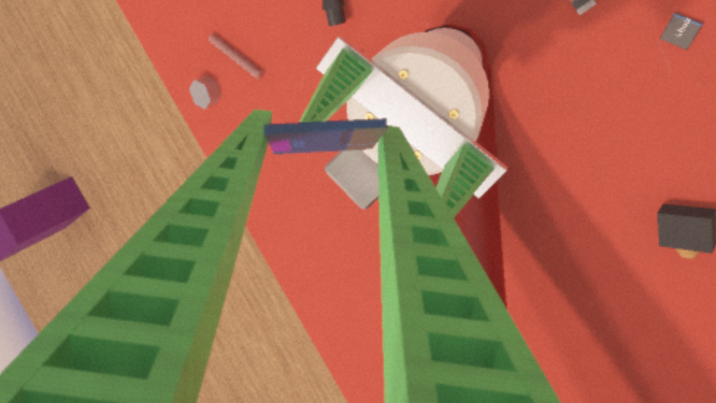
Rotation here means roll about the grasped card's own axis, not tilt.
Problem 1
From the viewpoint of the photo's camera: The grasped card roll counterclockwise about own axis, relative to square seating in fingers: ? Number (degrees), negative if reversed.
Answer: +10
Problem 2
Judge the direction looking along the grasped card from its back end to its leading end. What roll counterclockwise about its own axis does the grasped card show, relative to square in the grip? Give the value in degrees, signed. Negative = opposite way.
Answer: +10
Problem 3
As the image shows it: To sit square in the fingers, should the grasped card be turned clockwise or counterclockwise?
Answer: Clockwise
